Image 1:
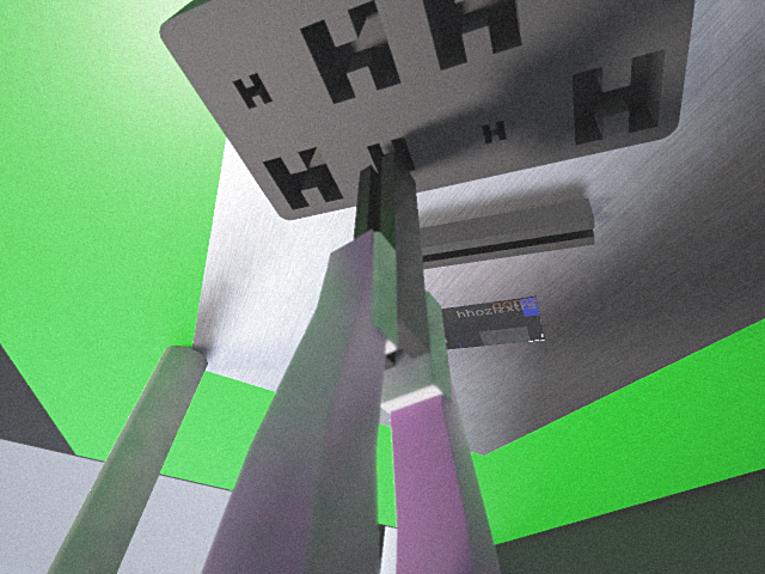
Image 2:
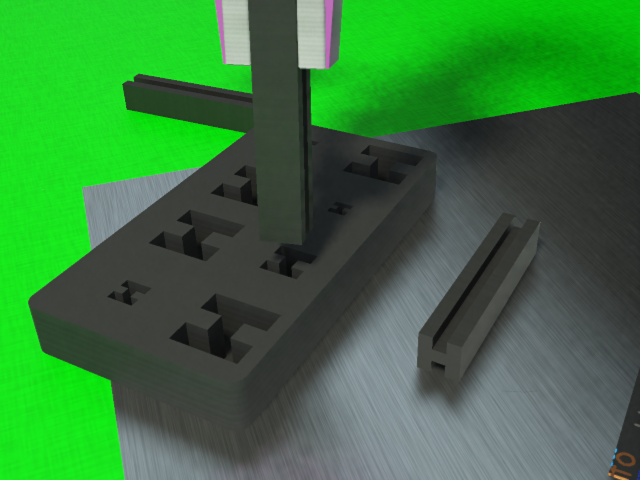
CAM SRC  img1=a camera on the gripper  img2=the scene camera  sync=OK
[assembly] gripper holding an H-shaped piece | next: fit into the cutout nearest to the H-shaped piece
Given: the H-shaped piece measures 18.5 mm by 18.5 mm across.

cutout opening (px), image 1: [391, 158]
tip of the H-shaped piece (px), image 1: [387, 176]
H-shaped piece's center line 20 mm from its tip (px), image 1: [387, 199]
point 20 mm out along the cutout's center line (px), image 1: [386, 183]
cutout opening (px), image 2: [288, 261]
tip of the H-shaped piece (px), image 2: [286, 233]
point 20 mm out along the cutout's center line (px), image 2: [286, 223]
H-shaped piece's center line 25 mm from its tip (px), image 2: [285, 179]
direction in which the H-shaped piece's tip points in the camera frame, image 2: [0.01, 0.91, 0.42]
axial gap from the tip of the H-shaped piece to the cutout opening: 14.7 mm
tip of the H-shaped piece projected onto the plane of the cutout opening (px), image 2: [288, 261]
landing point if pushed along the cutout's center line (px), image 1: [391, 158]

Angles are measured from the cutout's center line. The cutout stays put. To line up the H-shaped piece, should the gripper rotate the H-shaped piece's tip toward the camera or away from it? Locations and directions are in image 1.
Rotate the tip 7° toward the camera.

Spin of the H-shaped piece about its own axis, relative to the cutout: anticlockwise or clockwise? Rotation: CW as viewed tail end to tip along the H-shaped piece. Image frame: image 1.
anticlockwise

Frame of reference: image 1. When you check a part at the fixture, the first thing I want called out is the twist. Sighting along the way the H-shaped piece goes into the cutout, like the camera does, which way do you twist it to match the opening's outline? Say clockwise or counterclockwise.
clockwise

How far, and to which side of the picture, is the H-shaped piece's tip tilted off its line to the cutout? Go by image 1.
6° to the left

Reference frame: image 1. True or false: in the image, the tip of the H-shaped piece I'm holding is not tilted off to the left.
False

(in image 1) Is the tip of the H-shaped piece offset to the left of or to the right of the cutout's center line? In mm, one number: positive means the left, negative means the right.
0.0

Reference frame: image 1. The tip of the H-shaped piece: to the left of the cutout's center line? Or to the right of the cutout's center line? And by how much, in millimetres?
0.0 mm

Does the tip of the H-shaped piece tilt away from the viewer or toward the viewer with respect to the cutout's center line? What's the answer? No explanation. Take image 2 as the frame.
toward
